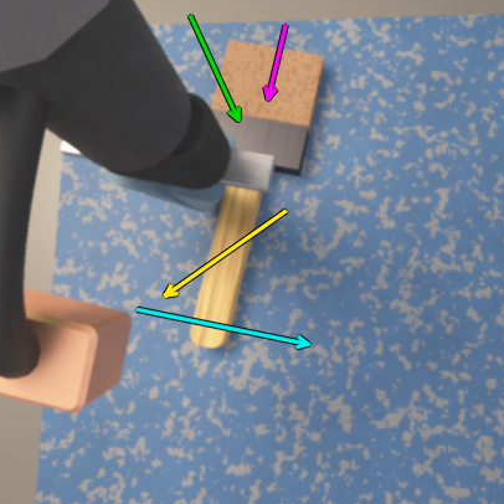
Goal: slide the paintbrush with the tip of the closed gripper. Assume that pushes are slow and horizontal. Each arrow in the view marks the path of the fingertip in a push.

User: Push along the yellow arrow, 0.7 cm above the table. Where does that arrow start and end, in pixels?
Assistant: From [285, 211] to [165, 295]

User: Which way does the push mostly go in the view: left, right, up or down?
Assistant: left

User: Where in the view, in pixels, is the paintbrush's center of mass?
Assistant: [252, 156]

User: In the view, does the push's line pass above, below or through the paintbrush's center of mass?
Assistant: Below it

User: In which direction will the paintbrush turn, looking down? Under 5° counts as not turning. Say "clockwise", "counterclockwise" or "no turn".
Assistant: clockwise
